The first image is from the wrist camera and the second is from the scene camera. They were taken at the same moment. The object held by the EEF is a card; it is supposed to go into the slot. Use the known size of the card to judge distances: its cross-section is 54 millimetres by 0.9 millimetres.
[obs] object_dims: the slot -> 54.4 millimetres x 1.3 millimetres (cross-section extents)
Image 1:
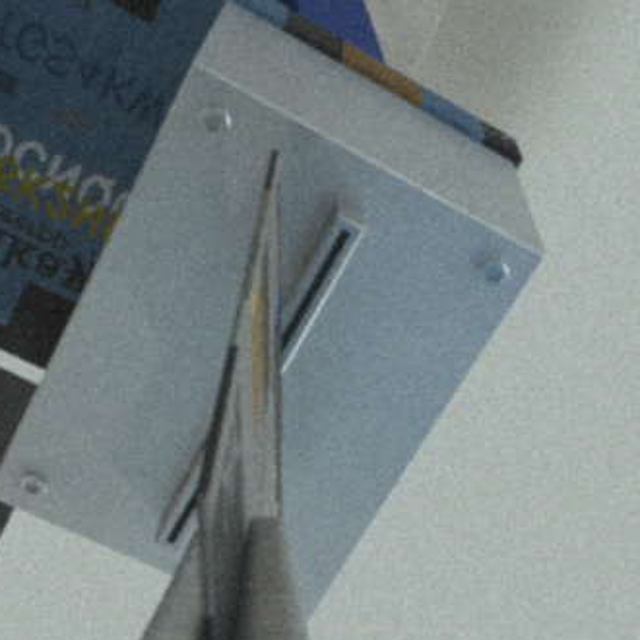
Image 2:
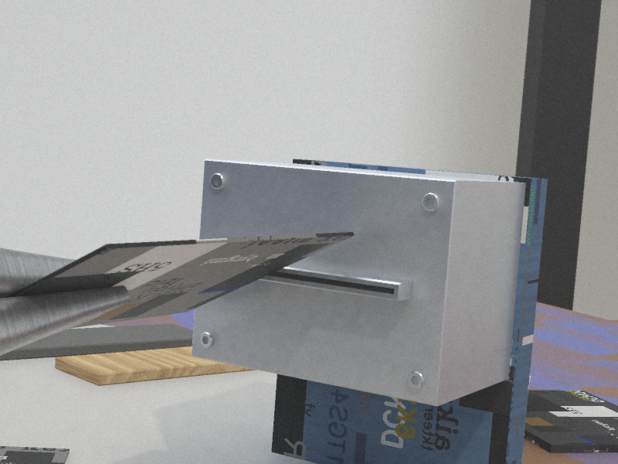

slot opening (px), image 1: (252, 396)
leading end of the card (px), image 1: (278, 348)
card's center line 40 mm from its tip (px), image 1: (257, 497)
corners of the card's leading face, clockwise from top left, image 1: (272, 160), (279, 160), (283, 511), (277, 511)
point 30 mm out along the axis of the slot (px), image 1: (233, 508)
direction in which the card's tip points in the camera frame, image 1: [-0.03, -0.48, 0.88]
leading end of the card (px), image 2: (266, 273)
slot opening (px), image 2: (294, 276)
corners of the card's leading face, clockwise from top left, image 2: (190, 307), (348, 234), (350, 237), (191, 310)
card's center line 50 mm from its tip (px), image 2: (133, 287)
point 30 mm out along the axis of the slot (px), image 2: (223, 285)
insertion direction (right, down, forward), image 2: [0.52, -0.03, 0.85]
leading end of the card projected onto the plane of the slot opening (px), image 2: (266, 273)
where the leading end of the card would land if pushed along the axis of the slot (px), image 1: (278, 347)

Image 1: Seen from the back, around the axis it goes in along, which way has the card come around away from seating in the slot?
Counterclockwise

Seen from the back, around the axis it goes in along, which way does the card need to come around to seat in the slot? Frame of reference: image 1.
Clockwise

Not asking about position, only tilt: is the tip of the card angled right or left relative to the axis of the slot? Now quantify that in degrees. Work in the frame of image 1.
0 degrees

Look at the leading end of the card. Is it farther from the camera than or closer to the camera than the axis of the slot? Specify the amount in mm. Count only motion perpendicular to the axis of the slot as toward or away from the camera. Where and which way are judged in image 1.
closer, 7.9 mm

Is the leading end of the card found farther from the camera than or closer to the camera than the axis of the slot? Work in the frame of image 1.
closer
